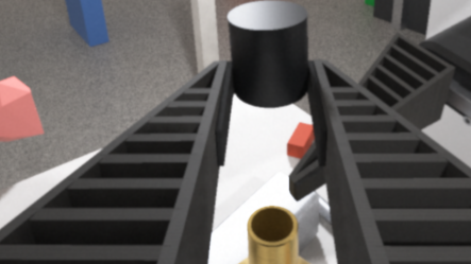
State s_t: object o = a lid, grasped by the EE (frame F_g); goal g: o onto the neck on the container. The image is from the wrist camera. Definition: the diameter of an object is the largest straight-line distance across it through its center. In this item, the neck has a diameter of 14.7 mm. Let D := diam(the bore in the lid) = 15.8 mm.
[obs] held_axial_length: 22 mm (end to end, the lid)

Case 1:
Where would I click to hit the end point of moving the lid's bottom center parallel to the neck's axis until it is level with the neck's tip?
[273, 188]
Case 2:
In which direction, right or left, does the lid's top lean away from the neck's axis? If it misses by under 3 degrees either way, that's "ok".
ok
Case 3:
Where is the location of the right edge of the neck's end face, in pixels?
[298, 223]
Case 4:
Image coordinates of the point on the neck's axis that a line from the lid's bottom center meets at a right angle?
[269, 117]
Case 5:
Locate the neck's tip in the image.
[272, 224]
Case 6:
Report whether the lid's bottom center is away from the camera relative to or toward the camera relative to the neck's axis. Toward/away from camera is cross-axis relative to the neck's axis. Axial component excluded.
away
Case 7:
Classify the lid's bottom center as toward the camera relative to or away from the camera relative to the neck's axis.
away
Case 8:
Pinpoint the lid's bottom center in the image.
[271, 88]
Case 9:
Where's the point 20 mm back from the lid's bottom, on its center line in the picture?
[267, 22]
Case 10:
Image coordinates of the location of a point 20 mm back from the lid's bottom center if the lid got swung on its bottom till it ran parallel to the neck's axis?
[269, 22]
